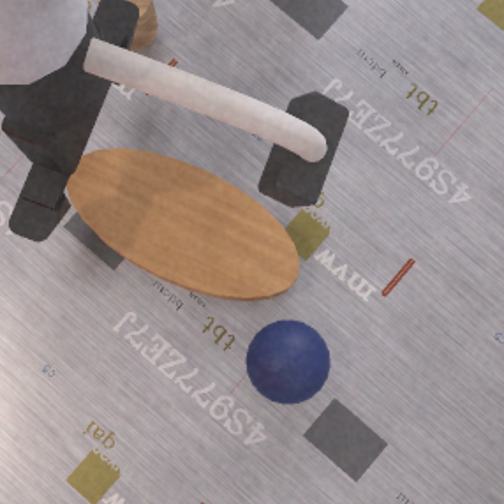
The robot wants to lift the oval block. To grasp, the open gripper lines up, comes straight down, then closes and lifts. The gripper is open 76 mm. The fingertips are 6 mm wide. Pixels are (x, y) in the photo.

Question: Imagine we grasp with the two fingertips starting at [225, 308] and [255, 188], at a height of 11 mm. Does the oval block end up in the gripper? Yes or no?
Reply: Yes
